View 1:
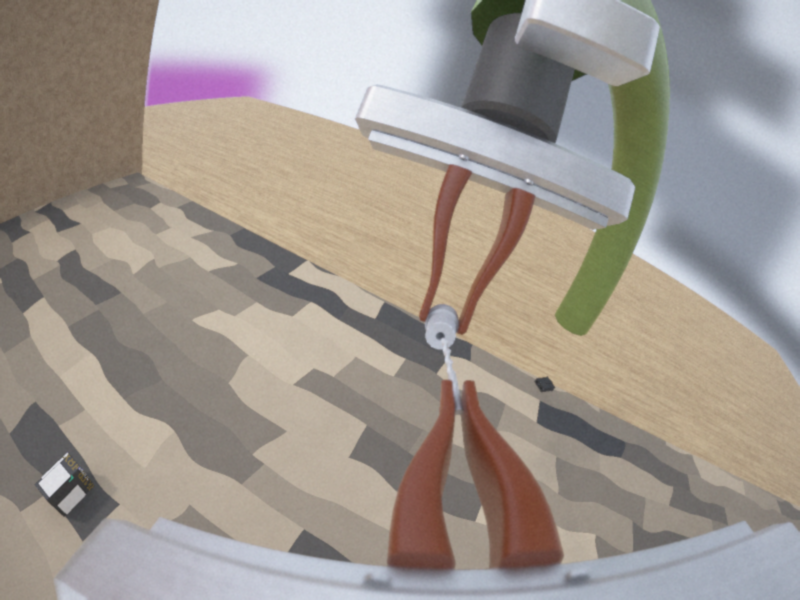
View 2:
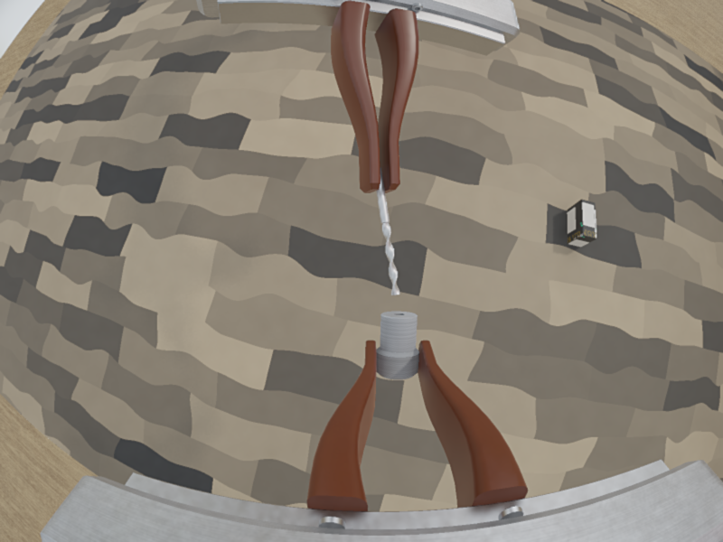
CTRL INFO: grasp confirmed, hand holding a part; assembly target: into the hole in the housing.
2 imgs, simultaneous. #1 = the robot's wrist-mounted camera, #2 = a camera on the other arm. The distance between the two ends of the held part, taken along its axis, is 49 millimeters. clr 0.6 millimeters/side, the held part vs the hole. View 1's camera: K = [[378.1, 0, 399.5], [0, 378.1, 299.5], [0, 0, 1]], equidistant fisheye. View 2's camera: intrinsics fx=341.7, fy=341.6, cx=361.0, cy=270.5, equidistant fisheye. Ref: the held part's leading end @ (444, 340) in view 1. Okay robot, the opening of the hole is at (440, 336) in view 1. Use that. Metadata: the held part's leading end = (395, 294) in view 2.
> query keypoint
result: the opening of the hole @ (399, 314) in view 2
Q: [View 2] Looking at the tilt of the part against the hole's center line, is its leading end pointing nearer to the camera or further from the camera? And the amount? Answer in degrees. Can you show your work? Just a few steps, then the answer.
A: If it were straight, the part would be seen about 83° from end-on
It's seen about 86° from end-on
Its rear end leans 86 - 83 = 3° further from the camera, so its leading end points nearer to the camera
So: nearer, 3°
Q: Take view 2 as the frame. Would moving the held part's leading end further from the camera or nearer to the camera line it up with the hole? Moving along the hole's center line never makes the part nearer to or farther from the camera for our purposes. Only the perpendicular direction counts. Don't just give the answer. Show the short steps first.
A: View 2: leading end at (395, 294), hole at (399, 314)
View 1: leading end at (444, 340), hole at (440, 336)
Let g be the gap along the axis, d the offset away from view 2's camera, and s the offset to the right in view 2
s ≈ -1.5 mm
In view 2 it looks 7.3 mm out along the axis: 0.98 g + 0.18 d = 7.3
In view 1 it looks 1.5 mm out along the axis: 0.39 g + 0.87 d - 0.3 s = 1.5
Solving: g = 7.9 mm, d = -2.3 mm
So: further
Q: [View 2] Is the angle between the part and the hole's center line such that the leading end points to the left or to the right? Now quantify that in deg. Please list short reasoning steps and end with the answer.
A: Leading end at (395, 294)
30 mm back along its center line: (384, 214)
If it were straight, that would be at (398, 213)
The difference has a component of 13.8 px to the left
At about 2.69 px/mm, that's 13.8 / 2.69 = 5.1 mm
Its rear end leans asin(5.1 / 30) = 10° that way, so its leading end points to the right
So: right, 10°
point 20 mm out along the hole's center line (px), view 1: (438, 355)
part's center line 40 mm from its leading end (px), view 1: (456, 396)
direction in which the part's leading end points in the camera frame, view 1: [0.00, -0.41, 0.91]
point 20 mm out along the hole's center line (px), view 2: (400, 261)
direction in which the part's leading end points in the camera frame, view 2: [0.14, 0.99, -0.01]
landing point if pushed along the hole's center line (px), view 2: (395, 315)
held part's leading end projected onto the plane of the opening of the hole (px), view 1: (445, 333)
